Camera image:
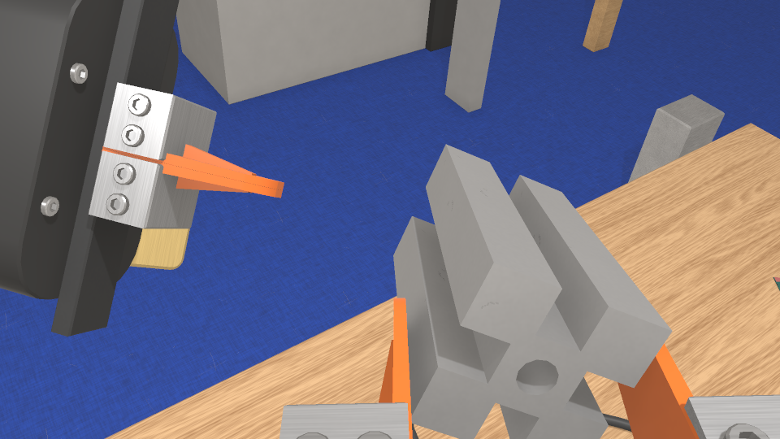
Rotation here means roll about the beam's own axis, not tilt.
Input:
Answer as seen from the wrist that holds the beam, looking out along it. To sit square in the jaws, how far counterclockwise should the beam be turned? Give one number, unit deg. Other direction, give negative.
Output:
24.2
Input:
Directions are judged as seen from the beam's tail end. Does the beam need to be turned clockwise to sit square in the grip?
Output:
No
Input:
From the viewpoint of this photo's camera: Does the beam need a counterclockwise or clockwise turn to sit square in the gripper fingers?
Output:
Counterclockwise
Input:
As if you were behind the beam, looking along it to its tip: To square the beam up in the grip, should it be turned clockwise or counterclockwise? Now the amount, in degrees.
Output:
Counterclockwise, 24.2°
